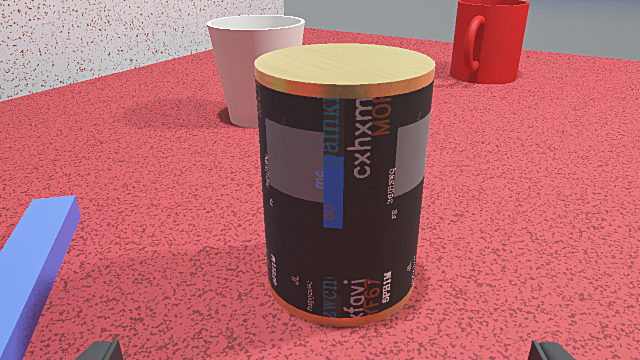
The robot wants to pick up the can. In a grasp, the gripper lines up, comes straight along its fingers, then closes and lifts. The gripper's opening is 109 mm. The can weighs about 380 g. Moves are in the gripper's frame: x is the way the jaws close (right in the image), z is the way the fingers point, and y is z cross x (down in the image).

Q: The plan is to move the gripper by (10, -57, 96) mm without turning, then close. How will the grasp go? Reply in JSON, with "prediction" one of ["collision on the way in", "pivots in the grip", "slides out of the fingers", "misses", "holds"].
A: {"prediction": "holds"}
